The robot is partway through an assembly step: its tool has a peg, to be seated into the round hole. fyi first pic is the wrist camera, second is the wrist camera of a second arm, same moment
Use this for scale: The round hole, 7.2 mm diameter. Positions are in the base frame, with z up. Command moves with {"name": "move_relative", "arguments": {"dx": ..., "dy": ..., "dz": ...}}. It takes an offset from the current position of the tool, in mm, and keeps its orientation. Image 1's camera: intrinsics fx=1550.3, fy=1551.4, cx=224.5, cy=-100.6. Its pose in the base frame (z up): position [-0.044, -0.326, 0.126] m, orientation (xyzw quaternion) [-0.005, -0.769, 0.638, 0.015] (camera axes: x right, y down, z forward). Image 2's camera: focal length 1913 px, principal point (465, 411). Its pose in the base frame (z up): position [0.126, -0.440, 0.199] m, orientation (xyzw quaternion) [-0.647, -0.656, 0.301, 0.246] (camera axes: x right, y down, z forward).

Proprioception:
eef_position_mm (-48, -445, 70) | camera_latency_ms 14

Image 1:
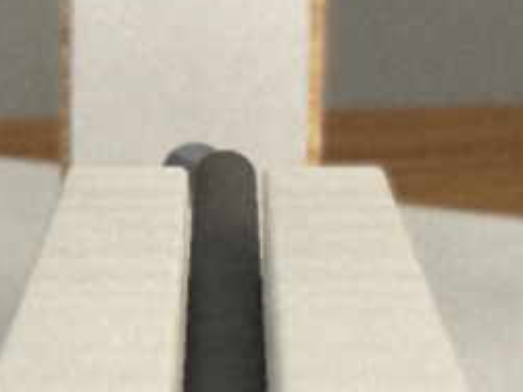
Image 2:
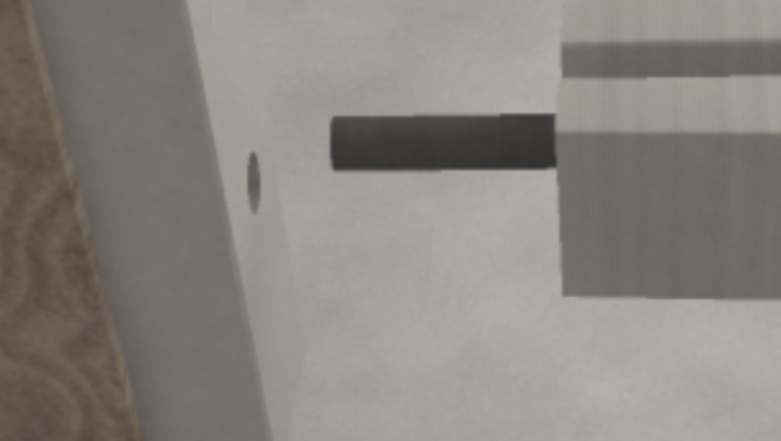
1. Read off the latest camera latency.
14 ms
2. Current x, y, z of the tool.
(-48, -445, 70)
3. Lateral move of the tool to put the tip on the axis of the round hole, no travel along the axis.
{"name": "move_relative", "arguments": {"dx": 3, "dy": 0, "dz": -3}}
